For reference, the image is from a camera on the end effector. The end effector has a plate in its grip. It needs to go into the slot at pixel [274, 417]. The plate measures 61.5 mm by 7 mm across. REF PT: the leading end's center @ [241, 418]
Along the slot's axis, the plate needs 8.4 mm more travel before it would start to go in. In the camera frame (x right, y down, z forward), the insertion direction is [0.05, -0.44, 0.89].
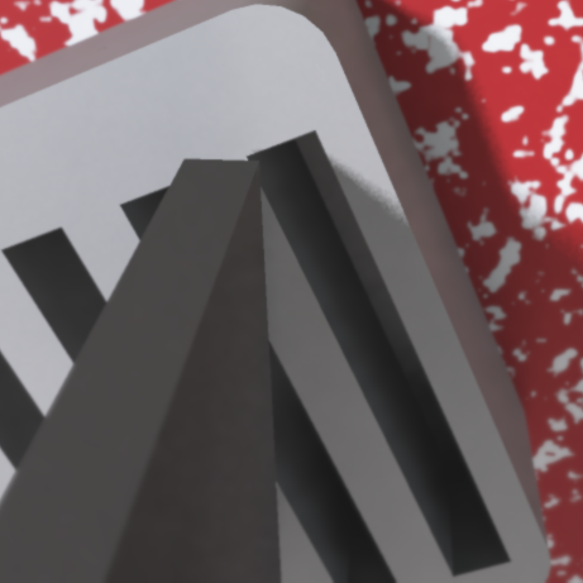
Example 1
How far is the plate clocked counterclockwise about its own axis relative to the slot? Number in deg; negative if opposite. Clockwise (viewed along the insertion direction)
-23
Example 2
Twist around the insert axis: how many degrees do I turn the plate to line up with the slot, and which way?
23°, counterclockwise
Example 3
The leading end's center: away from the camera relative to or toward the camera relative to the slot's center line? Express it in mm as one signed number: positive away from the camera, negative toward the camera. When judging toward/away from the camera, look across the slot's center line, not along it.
-5.3
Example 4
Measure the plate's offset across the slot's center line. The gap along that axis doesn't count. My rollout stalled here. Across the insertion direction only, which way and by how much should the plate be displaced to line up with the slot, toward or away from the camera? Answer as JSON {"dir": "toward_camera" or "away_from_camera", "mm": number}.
{"dir": "away_from_camera", "mm": 5.3}
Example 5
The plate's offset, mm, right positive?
-3.6 mm
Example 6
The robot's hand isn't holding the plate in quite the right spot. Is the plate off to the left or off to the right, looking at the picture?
It's off to the left.
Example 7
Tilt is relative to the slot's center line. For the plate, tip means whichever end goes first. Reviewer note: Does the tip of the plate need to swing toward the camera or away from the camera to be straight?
The tip needs to swing 3° away from the camera.
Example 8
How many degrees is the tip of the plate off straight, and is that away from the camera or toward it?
3°, toward the camera
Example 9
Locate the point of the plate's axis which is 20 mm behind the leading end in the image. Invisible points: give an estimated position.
[203, 564]
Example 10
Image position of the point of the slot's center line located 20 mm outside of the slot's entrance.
[248, 539]
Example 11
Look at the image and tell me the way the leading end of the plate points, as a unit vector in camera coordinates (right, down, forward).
[0.06, -0.49, 0.87]
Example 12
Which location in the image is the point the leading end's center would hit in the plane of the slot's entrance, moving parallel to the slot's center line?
[253, 374]
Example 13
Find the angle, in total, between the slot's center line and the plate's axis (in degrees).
3°
